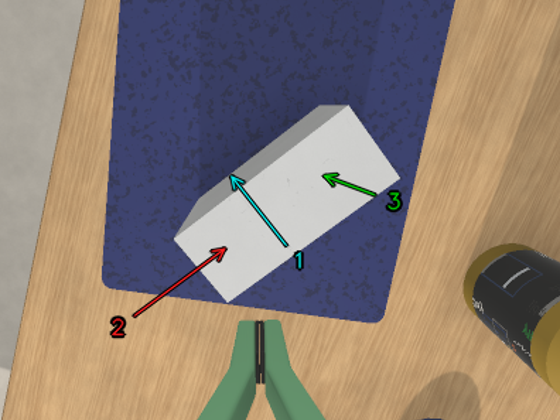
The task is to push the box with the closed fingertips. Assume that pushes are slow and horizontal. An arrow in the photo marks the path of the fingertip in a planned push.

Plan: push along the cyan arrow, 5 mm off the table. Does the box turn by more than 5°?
Yes.
